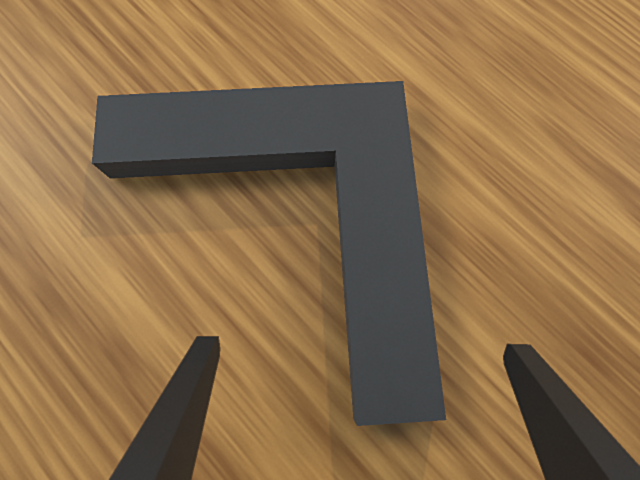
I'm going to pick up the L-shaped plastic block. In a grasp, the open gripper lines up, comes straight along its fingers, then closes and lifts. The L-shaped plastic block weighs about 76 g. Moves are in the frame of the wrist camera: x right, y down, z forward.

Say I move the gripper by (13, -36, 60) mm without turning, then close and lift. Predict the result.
It's held firmly, and lifts cleanly.

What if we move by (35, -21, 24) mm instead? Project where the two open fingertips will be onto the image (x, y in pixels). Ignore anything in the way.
(365, 248) and (591, 253)

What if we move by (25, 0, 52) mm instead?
(327, 306) and (511, 310)

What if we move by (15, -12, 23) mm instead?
(291, 278) and (520, 284)

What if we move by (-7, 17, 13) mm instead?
(205, 395) and (455, 401)
